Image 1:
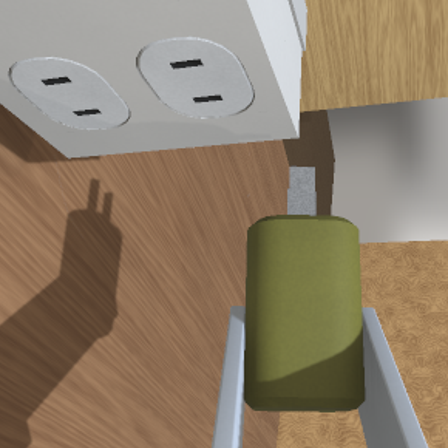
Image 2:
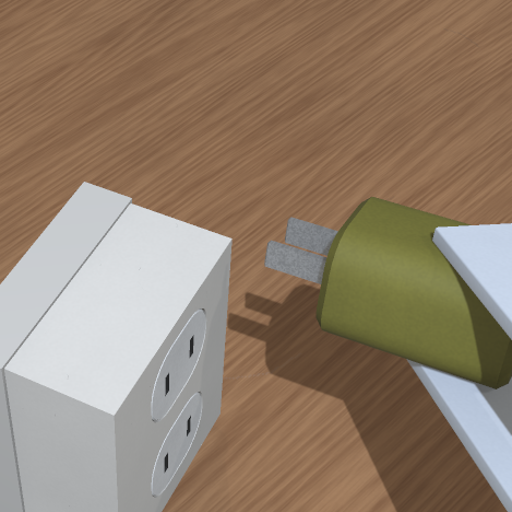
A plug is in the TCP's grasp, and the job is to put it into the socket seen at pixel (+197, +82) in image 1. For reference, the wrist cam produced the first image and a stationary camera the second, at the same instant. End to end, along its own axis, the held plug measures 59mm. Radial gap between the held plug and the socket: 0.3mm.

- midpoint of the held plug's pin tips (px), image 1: (300, 178)
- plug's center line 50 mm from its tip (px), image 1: (301, 372)
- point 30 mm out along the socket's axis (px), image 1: (185, 208)
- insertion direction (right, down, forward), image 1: [0.05, -0.96, 0.27]
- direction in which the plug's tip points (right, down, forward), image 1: [0.01, -0.96, 0.27]
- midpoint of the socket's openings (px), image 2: (179, 365)
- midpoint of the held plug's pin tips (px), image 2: (276, 240)
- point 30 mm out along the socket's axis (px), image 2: (300, 413)
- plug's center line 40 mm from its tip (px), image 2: (445, 293)
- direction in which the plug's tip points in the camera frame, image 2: [-0.87, -0.31, 0.39]
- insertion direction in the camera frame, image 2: [-0.87, -0.34, 0.36]
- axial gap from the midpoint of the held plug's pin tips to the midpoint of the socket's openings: 10 mm
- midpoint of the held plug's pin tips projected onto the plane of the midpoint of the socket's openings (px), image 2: (239, 227)
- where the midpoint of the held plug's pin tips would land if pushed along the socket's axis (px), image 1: (301, 145)

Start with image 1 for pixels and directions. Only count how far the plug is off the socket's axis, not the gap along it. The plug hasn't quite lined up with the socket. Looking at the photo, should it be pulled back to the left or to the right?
It should be pulled back to the left.

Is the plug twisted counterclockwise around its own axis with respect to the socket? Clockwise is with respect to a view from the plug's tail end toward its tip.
no

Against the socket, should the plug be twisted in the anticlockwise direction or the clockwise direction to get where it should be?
anticlockwise

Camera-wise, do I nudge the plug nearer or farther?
nearer

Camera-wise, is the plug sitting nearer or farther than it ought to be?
farther

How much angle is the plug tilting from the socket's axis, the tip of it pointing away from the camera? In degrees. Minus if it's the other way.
0.5

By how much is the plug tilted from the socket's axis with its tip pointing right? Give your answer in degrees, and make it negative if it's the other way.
-2.2

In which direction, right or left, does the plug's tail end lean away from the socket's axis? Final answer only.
right

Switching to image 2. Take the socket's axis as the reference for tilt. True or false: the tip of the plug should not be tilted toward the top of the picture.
False
